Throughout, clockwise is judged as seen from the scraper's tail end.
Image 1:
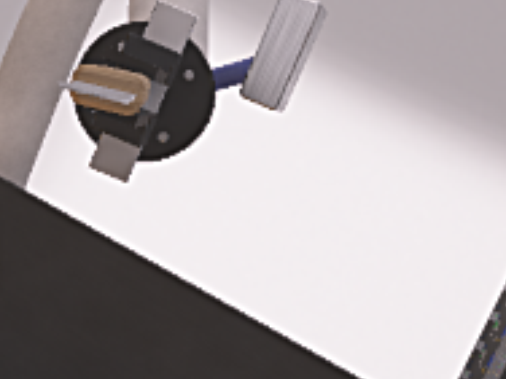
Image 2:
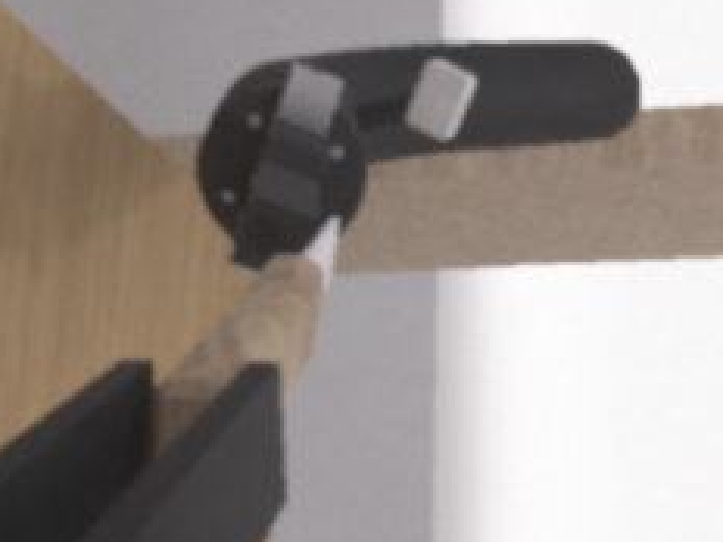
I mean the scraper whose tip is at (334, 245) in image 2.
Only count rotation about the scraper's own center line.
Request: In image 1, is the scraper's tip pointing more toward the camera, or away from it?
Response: toward
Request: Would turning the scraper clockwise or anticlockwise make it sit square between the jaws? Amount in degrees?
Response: anticlockwise, 10°
